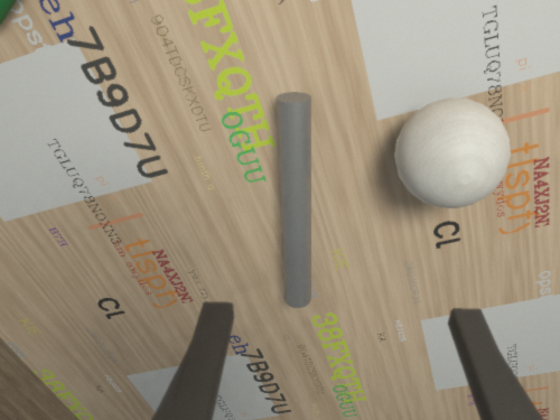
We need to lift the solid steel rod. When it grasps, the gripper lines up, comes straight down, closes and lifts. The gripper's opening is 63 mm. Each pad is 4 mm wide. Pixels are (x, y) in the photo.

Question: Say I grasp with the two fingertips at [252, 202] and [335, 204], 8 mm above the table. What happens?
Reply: It's held firmly, and lifts cleanly.
